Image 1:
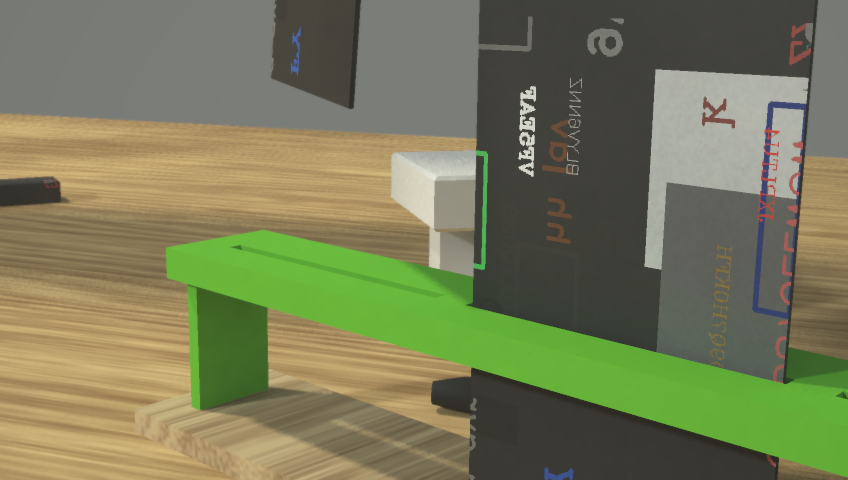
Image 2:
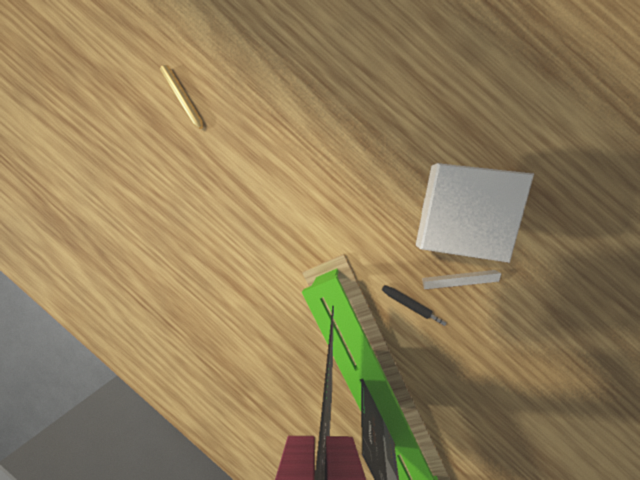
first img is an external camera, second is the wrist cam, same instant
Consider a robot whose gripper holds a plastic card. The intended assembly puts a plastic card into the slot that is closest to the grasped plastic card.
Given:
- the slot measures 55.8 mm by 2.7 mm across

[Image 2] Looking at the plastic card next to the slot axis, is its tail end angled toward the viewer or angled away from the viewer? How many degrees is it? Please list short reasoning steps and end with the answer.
Tip at [332, 352]
50 mm back along its center line: [325, 440]
If it were straight, that would be at [316, 436]
The difference has a component of 2.0 px away from the viewer
At about 2.4 px/mm, that's 2.0 / 2.4 = 0.8 mm
Its tail end leans asin(0.8 / 50) = 1° that way, so its tip points toward the viewer
Answer: 1 degree away

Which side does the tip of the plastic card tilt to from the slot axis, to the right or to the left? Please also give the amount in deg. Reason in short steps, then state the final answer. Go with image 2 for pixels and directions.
Tip at [332, 352]
50 mm back along its center line: [325, 440]
If it were straight, that would be at [316, 436]
The difference has a component of 9.3 px to the right
At about 2.9 px/mm, that's 9.3 / 2.9 = 3.2 mm
Its tail end leans asin(3.2 / 50) = 4° that way, so its tip points to the left
Answer: 4 degrees left

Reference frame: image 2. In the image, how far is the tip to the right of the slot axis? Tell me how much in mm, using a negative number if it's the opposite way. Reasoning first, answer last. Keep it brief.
Tip at [332, 352], slot at [339, 334]
Gap along the axis ≈ 32.3 mm
Pushed straight in, it lands at [337, 323]
Its miss has a component of 3.9 px to the left
Scale that way ≈ 1.52 px/mm
Offset = 3.9 / 1.52 = 2.6 mm
Answer: -2.6

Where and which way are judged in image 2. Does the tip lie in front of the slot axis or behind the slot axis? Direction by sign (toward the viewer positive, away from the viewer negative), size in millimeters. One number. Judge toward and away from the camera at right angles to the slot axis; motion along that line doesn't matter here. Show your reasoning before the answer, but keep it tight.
Image 2: tip at [332, 352], slot at [339, 334]
Image 1: tip at [307, 92], slot at [328, 269]
Let g be the gap along the axis, d the offset away from image 2's camera, and s the offset to the right in image 2
s ≈ -2.6 mm
In image 2 it looks 9.5 mm out along the axis: 0.5 g + 0.87 d + 0.01 s = 9.5
In image 1 it looks 33.1 mm out along the axis: 0.97 g - 0.23 d + 0.04 s = 33.1
Solving: g = 32.4 mm, d = -7.7 mm
Answer: 7.7

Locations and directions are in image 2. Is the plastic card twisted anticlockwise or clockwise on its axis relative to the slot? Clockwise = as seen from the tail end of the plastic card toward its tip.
Clockwise

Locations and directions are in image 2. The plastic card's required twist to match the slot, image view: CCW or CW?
CCW
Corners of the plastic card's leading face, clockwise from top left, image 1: [272, 79], [276, 79], [351, 108], [346, 107]
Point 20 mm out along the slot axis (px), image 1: [328, 162]
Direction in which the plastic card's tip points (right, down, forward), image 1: [-0.08, 0.97, 0.21]
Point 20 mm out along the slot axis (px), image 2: [336, 352]
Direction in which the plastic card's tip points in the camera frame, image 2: [0.09, -0.19, 0.98]
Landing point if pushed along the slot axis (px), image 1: [309, 260]

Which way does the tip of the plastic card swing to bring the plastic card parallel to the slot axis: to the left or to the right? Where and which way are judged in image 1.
Right

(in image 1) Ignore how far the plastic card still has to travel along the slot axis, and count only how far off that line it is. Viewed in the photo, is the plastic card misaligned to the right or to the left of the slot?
Left

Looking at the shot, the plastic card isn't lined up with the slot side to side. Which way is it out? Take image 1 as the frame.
Left
